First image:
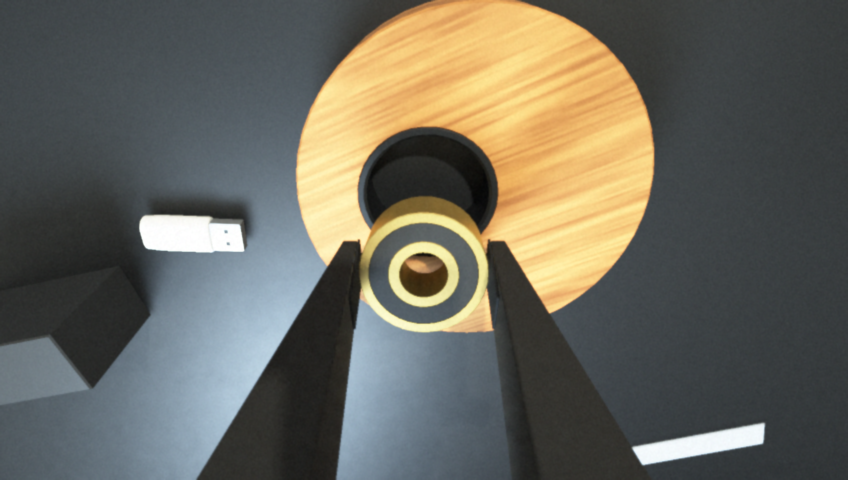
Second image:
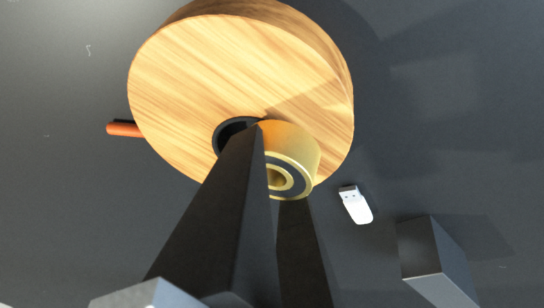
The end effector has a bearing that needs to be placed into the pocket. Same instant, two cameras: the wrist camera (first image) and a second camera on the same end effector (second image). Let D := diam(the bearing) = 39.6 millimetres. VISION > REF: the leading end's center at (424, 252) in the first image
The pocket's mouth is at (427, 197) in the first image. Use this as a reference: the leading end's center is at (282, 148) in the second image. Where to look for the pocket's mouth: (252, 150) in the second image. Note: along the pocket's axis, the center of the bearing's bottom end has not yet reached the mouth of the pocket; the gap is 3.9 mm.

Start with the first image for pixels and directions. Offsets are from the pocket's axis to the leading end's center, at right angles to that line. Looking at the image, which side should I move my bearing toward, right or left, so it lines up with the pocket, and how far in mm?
Right, 1.2 mm

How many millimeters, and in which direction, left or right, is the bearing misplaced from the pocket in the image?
1.2 mm, left

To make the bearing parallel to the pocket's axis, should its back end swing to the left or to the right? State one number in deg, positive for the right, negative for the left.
1

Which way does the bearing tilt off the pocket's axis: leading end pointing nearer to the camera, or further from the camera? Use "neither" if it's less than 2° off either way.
further

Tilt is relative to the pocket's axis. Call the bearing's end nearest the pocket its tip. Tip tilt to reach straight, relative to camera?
10° toward the camera.

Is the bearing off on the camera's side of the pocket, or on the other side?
the other side

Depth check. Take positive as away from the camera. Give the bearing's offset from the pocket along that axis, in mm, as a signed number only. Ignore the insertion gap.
+18.9
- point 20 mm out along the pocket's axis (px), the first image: (428, 225)
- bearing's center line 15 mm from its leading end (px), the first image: (423, 270)
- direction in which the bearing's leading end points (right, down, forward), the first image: [0.02, -0.34, 0.94]
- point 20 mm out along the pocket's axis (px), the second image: (244, 179)
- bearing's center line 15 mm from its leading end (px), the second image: (273, 171)
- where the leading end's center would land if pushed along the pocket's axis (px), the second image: (283, 142)
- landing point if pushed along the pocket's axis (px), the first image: (424, 246)

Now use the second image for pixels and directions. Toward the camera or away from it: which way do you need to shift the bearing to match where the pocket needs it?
Away

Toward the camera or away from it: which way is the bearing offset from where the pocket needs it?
Toward
